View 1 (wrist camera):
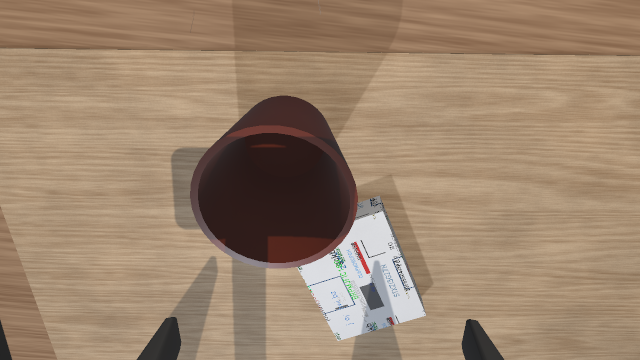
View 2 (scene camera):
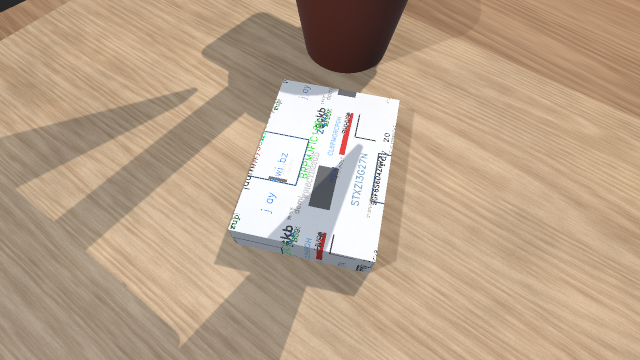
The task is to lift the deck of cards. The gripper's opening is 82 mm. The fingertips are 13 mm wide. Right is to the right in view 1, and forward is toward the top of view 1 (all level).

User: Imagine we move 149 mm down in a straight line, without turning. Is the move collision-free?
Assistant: No
